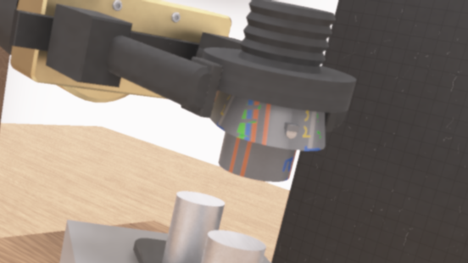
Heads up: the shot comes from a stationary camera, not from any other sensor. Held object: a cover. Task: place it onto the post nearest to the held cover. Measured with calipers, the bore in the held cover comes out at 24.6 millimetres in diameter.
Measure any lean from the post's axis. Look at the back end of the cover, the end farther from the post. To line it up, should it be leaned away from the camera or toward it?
Away
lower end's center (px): (253, 170)
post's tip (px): (236, 240)
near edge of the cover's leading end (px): (251, 179)
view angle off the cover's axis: 76°
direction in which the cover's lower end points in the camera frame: [-0.17, 0.92, 0.35]
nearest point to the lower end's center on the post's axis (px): (253, 170)
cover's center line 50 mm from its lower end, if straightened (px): (283, 43)
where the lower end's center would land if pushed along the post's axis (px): (236, 240)
